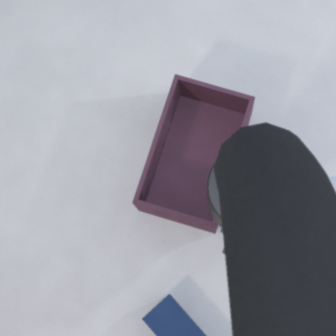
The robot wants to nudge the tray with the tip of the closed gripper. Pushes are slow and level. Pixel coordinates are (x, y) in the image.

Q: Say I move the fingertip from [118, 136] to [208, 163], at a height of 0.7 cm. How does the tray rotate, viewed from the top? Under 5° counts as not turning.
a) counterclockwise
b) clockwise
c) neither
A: c
